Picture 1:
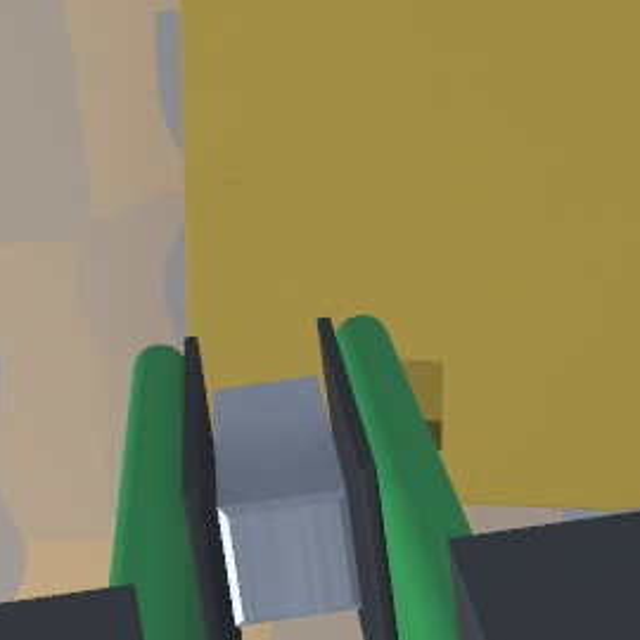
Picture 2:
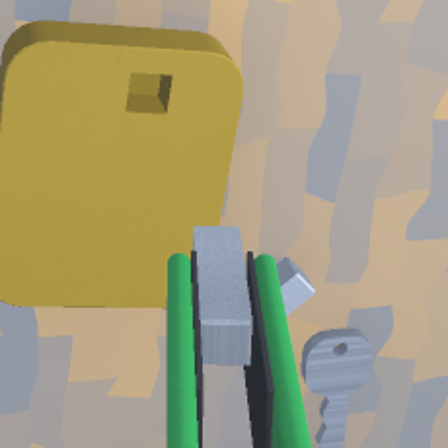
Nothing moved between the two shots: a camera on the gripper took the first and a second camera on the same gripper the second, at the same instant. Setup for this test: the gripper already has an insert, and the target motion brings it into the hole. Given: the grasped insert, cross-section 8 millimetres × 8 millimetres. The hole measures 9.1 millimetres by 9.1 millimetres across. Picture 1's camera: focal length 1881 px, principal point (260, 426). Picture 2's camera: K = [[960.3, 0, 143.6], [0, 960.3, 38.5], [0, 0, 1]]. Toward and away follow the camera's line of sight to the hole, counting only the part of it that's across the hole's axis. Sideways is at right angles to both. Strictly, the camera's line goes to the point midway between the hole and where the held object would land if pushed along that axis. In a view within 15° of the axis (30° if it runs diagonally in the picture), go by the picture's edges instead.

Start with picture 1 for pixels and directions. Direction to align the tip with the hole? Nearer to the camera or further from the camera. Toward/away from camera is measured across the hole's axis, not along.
Further
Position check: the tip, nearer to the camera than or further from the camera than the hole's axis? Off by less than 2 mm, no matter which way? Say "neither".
Nearer
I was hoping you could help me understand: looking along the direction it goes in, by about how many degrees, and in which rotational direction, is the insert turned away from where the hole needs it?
7° counterclockwise
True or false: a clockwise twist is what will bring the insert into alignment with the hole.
True
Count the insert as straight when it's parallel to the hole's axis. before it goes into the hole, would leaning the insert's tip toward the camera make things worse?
no
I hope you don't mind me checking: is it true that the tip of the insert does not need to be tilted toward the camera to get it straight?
No
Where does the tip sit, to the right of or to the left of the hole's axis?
Left
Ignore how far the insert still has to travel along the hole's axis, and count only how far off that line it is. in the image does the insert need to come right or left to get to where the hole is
right
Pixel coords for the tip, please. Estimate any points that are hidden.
(271, 430)
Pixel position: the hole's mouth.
(396, 404)
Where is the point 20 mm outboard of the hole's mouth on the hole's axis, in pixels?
(375, 466)
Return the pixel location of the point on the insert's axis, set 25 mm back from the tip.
(288, 544)
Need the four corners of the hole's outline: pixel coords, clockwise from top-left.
(350, 358), (443, 361), (441, 450), (350, 446)
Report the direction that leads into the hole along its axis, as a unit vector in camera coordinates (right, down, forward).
[0.16, -0.29, 0.94]
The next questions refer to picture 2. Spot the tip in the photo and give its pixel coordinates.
(215, 244)
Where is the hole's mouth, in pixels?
(149, 93)
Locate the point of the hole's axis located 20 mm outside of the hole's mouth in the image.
(167, 134)
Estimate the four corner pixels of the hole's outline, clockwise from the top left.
(130, 72), (172, 75), (166, 114), (125, 112)
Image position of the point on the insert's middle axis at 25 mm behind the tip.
(223, 332)
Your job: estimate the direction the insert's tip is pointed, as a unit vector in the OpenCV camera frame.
[0.02, -0.33, 0.94]
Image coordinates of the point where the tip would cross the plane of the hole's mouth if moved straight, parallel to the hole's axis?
(168, 137)
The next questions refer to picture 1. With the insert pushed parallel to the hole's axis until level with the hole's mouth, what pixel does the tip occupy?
(339, 303)
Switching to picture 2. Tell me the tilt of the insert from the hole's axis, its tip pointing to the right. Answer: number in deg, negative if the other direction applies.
10
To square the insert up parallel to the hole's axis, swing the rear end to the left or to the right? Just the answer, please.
Right
